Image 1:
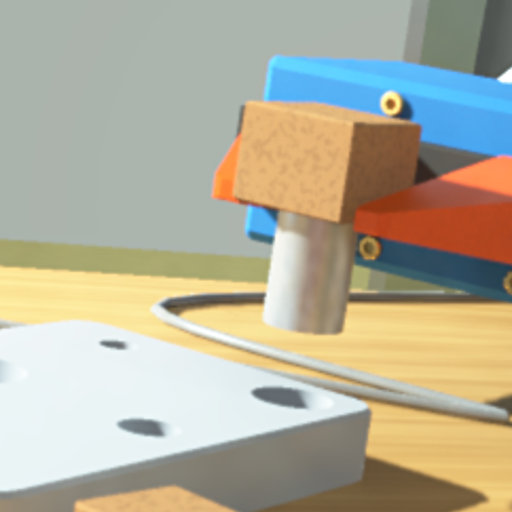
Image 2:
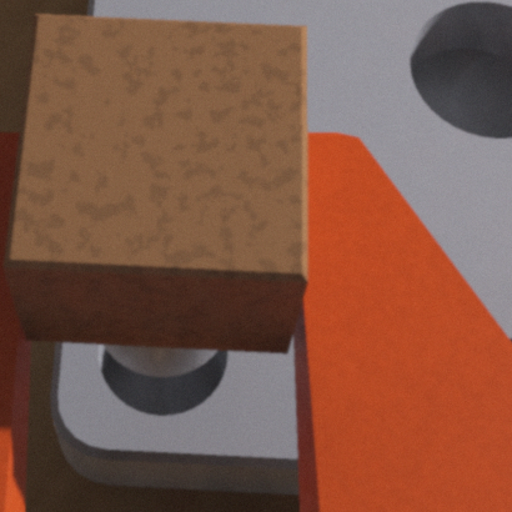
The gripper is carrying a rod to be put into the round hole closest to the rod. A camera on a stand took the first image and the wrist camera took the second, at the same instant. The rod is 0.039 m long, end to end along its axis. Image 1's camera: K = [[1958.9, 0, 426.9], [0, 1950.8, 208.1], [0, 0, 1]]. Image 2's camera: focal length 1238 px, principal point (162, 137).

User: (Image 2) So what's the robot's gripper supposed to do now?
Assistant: It's lined up and straight, so guide it straight in.
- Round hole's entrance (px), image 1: (291, 397)
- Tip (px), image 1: (303, 325)
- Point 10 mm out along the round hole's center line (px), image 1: (299, 344)
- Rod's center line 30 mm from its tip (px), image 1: (327, 162)
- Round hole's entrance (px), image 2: (163, 351)
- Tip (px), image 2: (162, 310)
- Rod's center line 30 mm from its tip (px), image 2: (162, 187)
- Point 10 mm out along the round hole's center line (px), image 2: (163, 322)
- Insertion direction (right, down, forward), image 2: [0.00, 0.48, 0.88]
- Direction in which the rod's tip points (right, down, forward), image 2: [0.00, 0.47, 0.88]
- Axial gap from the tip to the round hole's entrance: 1.4 cm
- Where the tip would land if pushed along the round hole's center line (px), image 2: (162, 351)
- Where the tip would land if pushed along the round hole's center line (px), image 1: (292, 397)
